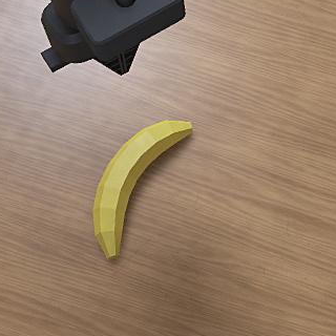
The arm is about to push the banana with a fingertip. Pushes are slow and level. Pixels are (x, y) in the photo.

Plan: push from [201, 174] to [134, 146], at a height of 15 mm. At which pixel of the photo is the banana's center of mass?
[129, 176]

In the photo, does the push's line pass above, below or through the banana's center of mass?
Above it

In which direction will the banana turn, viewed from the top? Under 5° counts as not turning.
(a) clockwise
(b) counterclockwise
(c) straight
b
